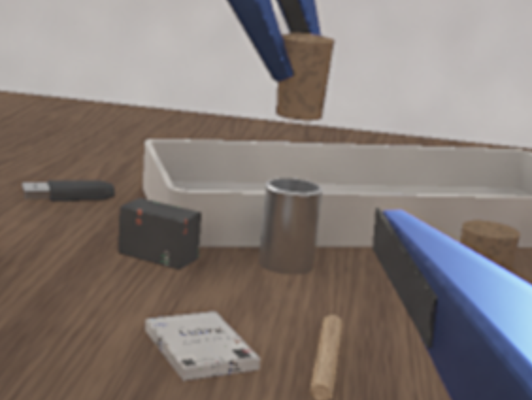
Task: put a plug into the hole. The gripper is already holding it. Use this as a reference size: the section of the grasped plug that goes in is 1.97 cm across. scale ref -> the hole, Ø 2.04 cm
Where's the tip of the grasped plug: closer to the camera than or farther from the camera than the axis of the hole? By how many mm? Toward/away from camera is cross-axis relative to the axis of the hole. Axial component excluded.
Unclear from this view: somewhere between 5.0 mm closer and 7.0 mm farther. I'd look again from closer, or from another side.

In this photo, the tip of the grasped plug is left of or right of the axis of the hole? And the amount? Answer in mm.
1.2 mm left

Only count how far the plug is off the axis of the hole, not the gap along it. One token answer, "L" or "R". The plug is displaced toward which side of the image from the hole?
L

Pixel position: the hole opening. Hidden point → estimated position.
(294, 185)

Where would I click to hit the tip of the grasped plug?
(298, 115)

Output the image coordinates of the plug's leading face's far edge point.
(299, 110)

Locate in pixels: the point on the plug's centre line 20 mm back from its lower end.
(304, 64)

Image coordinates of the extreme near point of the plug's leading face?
(298, 120)

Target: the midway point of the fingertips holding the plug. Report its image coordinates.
(301, 76)

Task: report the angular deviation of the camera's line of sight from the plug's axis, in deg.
76.6

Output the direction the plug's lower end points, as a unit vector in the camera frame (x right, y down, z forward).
[-0.07, 0.94, 0.33]

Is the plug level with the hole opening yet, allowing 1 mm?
no

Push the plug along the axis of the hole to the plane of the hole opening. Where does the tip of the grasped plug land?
(291, 185)
